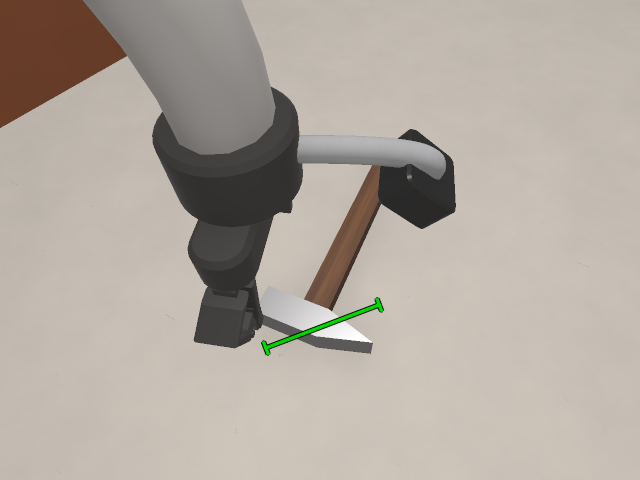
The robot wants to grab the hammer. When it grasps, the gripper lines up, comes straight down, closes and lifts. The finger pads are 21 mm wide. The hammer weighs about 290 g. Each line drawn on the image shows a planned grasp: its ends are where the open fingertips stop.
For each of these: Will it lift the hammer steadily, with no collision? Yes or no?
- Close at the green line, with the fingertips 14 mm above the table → Yes
